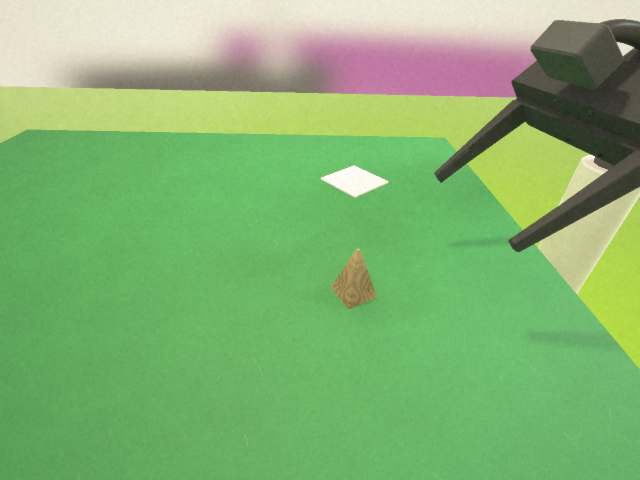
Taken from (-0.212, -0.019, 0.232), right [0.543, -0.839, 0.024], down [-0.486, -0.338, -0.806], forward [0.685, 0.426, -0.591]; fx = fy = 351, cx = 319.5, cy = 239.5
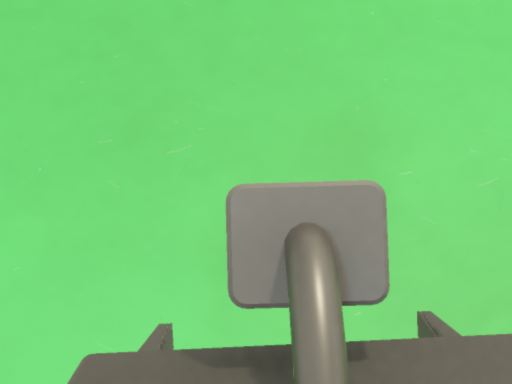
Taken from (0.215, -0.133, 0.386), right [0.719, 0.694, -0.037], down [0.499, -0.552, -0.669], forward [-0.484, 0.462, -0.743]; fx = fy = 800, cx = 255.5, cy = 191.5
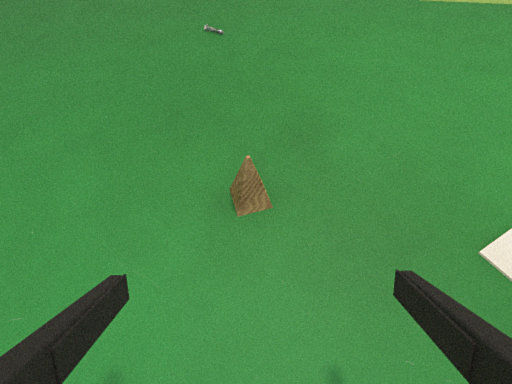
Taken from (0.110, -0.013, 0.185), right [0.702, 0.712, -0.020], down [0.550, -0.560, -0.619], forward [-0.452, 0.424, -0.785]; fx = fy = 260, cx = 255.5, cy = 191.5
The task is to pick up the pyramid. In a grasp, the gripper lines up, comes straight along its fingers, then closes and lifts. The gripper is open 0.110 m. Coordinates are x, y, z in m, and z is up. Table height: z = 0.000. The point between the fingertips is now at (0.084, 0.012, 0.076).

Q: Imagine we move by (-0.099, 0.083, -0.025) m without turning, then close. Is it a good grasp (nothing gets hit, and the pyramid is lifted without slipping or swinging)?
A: No

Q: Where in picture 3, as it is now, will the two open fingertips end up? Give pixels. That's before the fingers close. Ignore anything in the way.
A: (176, 133) and (314, 130)
